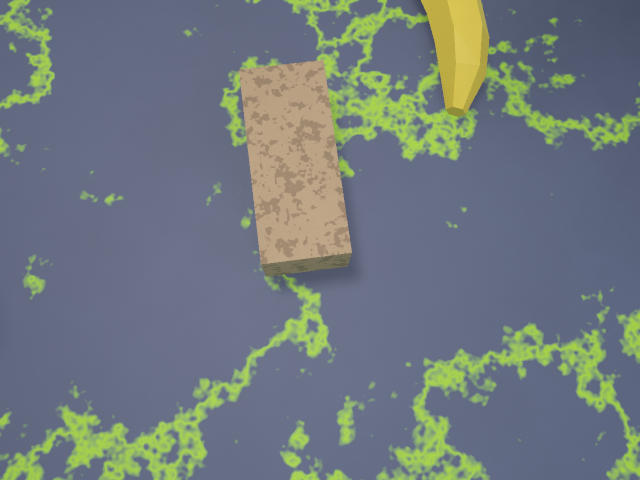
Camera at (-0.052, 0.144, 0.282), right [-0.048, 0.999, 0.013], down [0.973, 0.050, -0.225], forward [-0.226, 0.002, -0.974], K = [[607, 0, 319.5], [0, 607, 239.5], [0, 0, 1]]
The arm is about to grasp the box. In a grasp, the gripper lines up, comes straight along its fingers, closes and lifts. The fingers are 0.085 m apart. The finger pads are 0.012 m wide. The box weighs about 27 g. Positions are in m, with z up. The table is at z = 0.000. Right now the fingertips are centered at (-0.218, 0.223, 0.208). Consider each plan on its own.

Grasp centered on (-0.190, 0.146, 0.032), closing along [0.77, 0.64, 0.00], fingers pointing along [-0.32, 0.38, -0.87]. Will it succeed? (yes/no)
no

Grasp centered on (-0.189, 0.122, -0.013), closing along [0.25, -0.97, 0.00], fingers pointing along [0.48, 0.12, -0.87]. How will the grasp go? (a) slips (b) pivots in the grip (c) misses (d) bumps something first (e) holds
d

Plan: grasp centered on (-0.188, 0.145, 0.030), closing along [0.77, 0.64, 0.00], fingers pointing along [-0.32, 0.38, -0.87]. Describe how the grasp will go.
It slips out as the fingers close.

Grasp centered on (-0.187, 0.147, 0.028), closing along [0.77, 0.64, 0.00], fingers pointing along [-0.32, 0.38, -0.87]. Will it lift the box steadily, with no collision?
No.

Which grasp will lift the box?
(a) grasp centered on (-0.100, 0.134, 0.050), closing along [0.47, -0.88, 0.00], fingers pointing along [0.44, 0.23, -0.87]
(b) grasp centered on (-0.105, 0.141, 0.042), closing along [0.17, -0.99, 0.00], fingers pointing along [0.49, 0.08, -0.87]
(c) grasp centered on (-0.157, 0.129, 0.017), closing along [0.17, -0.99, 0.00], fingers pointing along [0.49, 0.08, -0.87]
(c)

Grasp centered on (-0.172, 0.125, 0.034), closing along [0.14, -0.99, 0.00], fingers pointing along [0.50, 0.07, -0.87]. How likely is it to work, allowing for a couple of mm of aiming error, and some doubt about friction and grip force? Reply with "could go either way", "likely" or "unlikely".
could go either way
